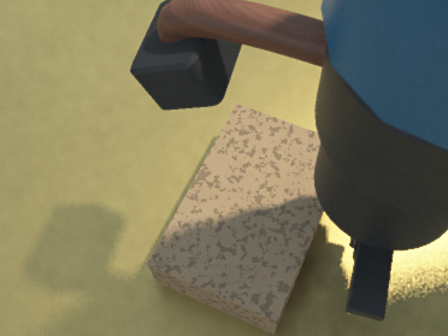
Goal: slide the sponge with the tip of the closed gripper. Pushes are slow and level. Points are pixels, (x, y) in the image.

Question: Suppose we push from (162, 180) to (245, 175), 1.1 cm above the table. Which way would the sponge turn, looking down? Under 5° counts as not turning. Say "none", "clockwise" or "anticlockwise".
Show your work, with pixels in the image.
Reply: In the image, it goes mostly right.
The center of mass is at (254, 212).
The push's line passes above the center of mass.
Pushing right, above the center of mass, turns it clockwise.
Answer: clockwise
